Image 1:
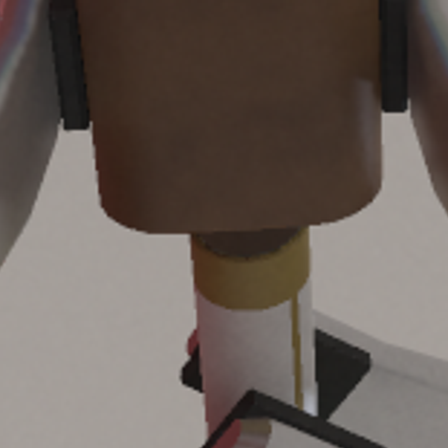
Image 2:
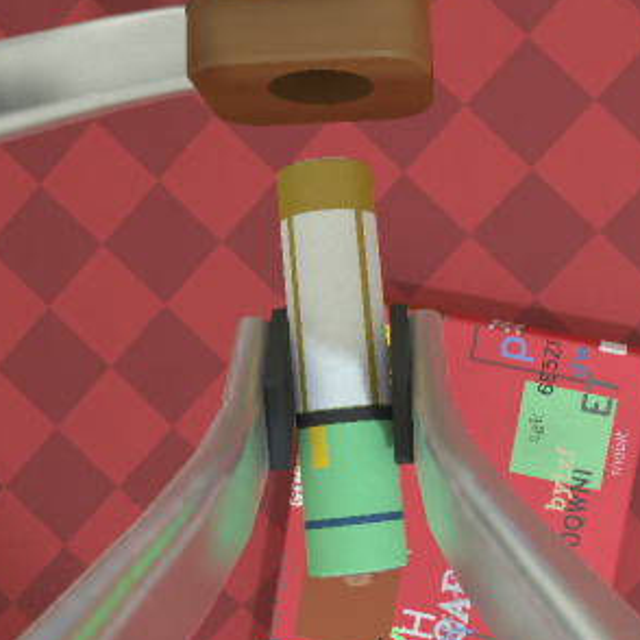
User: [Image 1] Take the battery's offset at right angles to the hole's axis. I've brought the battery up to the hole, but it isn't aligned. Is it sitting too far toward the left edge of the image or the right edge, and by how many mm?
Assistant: The left edge, 2.0 mm

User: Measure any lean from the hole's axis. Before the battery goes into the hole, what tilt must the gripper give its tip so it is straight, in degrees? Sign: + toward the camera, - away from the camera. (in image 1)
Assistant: -3.1°

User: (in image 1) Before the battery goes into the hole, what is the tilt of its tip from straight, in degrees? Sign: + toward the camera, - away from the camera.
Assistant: +3.1°

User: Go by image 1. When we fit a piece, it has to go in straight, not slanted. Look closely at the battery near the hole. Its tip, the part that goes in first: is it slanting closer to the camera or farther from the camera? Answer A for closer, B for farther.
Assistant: A
